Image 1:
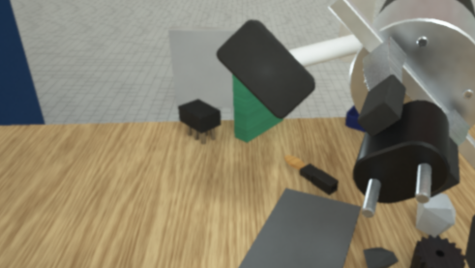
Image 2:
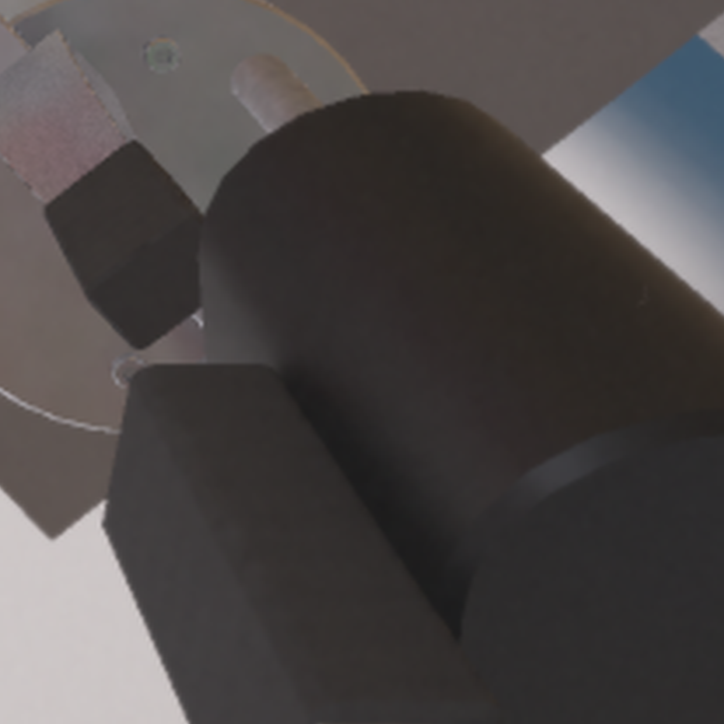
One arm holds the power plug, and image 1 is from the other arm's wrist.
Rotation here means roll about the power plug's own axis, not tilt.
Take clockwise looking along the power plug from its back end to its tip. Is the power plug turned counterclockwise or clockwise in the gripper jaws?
Counterclockwise
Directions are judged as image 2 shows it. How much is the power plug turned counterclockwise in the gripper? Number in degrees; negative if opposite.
14
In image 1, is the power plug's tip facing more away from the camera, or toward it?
Toward
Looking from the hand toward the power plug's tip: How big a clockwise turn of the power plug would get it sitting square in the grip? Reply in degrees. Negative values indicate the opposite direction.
14
